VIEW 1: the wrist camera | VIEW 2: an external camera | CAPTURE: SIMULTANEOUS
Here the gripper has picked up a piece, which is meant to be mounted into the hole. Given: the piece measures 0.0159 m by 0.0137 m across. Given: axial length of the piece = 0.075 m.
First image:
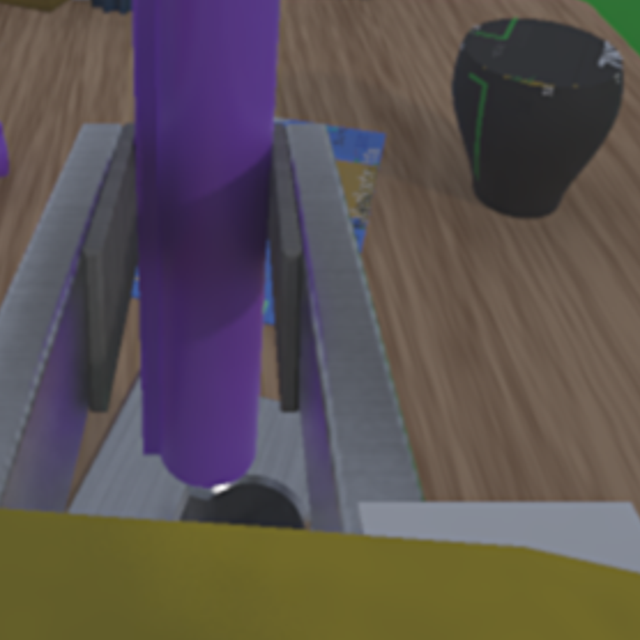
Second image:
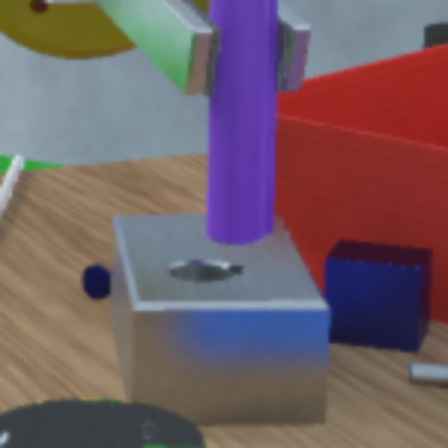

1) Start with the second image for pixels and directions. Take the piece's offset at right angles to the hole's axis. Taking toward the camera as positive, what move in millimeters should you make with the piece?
-2 mm

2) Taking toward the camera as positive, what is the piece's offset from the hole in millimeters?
2 mm

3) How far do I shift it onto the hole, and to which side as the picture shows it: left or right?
8 mm to the left
